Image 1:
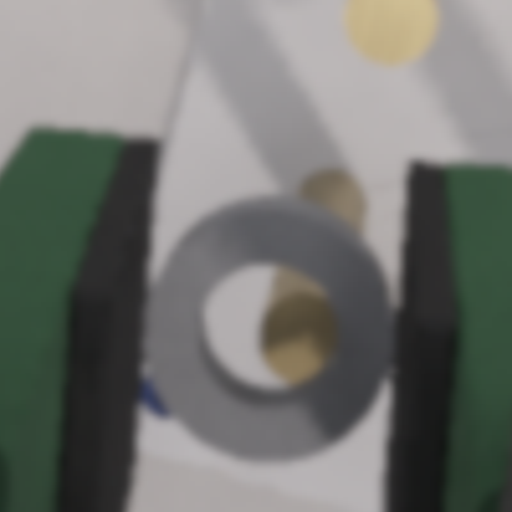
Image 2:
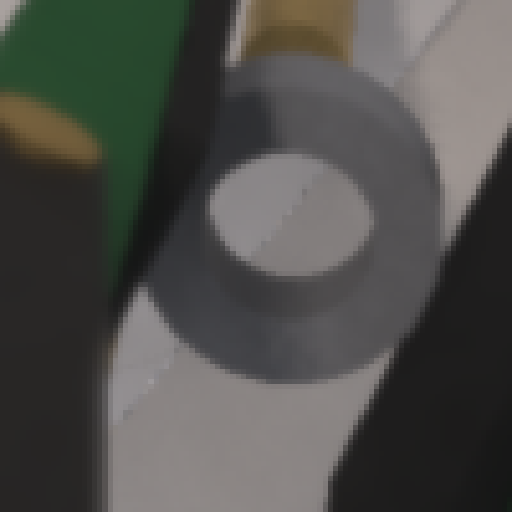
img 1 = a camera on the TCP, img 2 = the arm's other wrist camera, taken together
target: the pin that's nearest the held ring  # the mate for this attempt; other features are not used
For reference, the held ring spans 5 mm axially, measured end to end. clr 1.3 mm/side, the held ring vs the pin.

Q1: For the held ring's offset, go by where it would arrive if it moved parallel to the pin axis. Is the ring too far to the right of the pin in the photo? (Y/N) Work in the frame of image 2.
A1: Y
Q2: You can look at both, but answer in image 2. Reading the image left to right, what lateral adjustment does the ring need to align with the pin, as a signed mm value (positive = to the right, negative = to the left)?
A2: -0.8 mm
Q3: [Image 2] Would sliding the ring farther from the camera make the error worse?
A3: Yes
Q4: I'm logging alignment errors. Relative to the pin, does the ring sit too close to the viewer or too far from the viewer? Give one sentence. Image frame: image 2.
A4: It sits too far from the viewer.
